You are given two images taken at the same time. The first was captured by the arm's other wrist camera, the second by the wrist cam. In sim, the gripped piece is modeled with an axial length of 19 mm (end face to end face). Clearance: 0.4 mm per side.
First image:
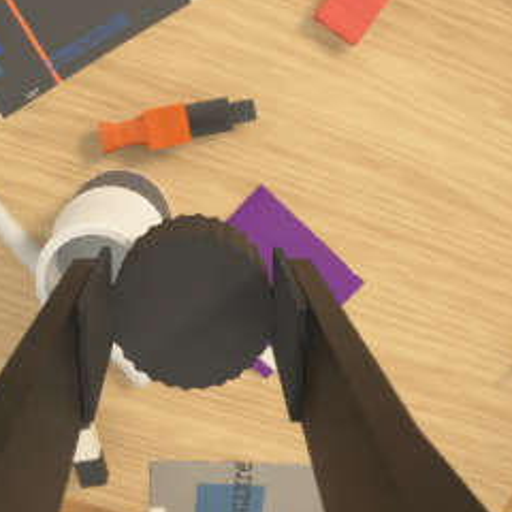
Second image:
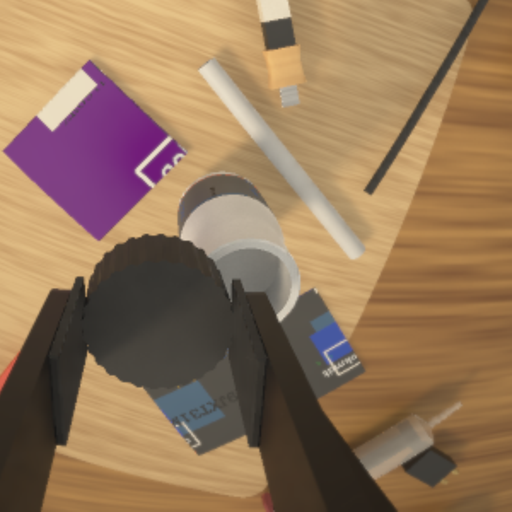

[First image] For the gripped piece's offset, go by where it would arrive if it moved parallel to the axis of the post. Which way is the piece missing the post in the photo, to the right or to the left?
It's missing it to the right.
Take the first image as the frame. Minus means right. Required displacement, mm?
24.3 mm
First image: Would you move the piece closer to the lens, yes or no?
No
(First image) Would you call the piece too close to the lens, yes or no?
Yes
